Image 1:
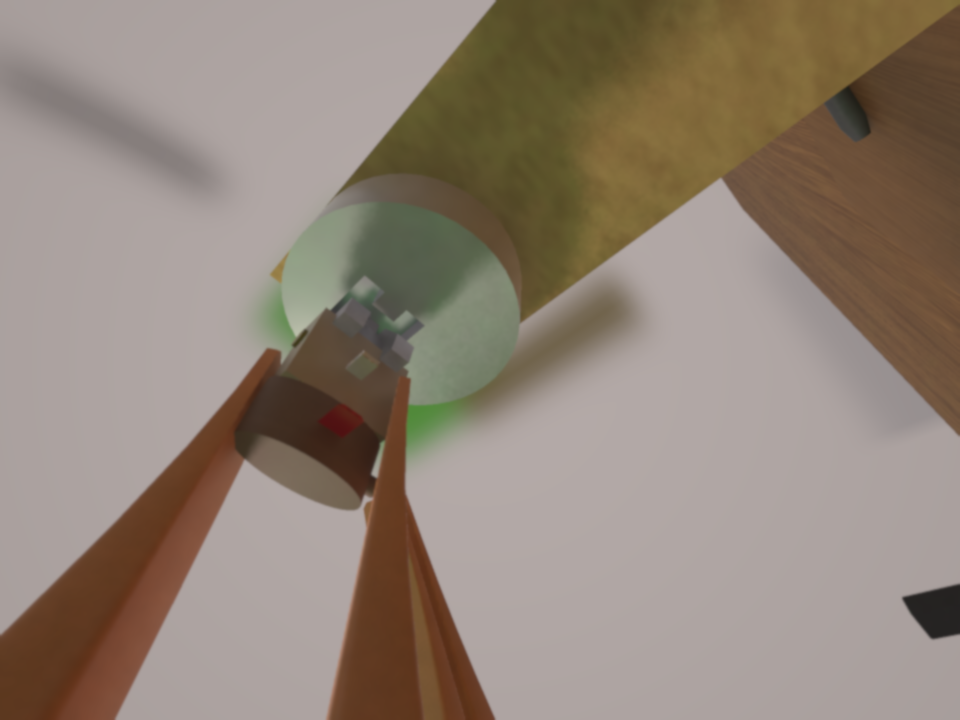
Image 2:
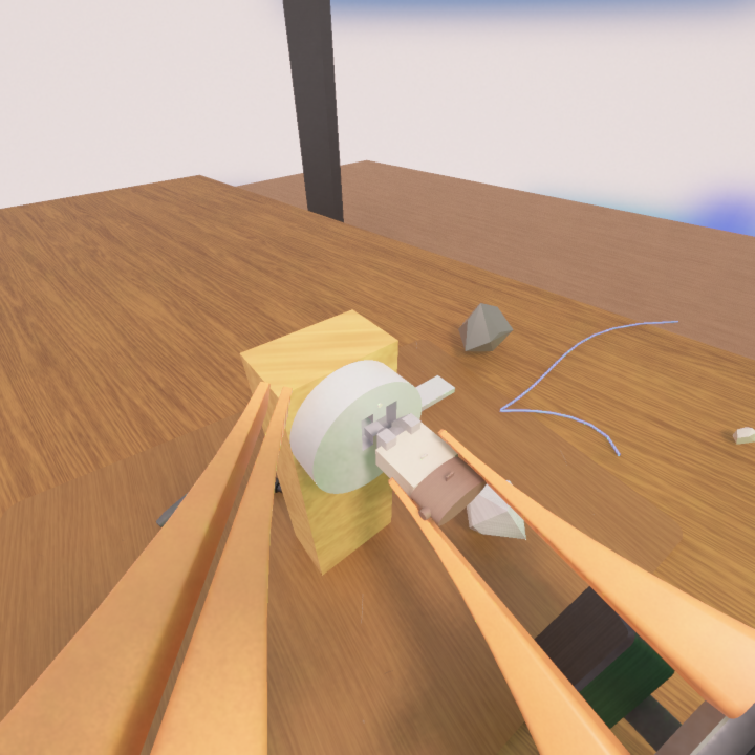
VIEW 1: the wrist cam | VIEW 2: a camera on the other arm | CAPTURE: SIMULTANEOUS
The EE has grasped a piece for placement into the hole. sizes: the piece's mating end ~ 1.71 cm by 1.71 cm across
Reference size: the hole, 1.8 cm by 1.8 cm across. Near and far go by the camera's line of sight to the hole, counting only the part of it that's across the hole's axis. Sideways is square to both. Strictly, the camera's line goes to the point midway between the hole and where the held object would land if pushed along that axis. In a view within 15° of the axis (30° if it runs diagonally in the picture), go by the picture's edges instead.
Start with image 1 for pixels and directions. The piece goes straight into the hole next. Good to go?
Yes. It's lined up and straight, so guide it straight in.
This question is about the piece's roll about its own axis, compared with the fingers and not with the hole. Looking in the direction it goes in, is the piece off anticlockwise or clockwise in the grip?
clockwise
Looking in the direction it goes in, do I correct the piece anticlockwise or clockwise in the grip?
anticlockwise
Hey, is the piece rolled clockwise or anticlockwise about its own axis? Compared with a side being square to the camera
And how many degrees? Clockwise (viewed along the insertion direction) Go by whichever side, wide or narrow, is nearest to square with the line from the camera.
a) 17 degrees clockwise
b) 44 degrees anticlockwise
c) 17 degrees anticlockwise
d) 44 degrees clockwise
a
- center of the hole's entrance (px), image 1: (372, 322)
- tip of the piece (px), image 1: (365, 333)
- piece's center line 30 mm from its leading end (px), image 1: (319, 429)
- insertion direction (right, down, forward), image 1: [0.09, -0.62, 0.78]
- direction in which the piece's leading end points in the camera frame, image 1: [0.09, -0.62, 0.78]
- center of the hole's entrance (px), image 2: (379, 425)
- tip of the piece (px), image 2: (387, 432)
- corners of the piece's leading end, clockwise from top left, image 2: (378, 430), (396, 419), (396, 434), (378, 445)
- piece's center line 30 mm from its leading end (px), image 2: (442, 482)
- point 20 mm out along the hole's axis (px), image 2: (413, 456)
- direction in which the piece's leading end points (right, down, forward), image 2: [-0.64, -0.51, 0.58]
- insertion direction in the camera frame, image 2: [-0.63, -0.51, 0.58]
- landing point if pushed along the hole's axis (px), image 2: (380, 425)
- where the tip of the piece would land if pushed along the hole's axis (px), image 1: (371, 322)
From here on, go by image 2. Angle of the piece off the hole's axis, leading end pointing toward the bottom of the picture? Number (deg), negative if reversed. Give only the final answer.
0
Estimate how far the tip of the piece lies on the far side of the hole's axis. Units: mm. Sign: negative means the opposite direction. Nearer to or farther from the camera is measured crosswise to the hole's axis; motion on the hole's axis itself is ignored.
0
